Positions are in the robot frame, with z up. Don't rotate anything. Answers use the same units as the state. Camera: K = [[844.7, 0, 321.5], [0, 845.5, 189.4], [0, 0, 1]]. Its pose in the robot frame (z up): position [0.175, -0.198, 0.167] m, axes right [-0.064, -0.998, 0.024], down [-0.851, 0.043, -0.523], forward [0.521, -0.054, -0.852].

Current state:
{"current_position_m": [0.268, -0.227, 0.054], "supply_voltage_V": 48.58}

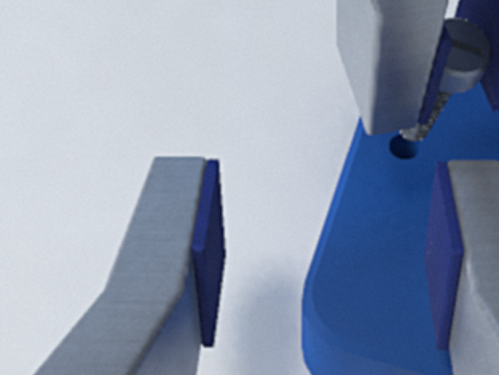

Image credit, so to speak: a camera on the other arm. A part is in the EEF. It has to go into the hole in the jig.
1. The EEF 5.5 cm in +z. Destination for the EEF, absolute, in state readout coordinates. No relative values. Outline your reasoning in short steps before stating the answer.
Now at [0.268, -0.227, 0.054]
Move by [0.000, 0.000, 0.055]
x: 0.268 + 0.000 = 0.268
y: -0.227 + 0.000 = -0.227
z: 0.054 + 0.055 = 0.109
Answer: [0.268, -0.227, 0.109]

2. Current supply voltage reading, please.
48.58 V

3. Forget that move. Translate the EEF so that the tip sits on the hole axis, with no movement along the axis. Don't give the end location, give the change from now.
[0.002, 0.000, 0.000]
